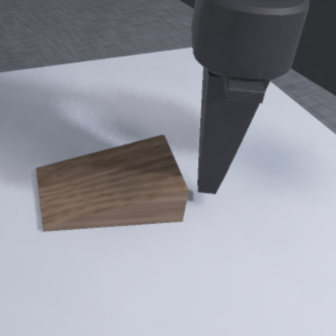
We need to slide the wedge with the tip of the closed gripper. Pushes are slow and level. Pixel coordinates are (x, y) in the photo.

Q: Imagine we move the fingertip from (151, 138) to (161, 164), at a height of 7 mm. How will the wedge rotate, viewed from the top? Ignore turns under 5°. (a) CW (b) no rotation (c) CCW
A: a
